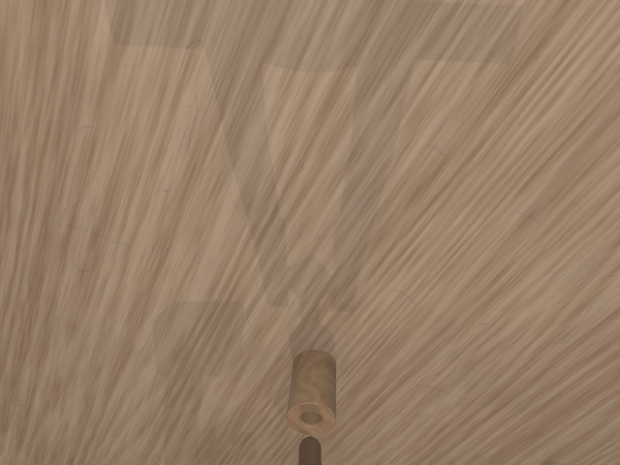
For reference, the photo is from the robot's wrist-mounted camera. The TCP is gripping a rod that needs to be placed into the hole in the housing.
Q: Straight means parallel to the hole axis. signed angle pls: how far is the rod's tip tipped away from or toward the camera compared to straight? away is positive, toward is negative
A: +6°
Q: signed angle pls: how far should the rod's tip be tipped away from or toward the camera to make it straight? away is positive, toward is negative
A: -6°
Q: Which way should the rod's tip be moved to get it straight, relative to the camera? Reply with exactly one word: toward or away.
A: toward
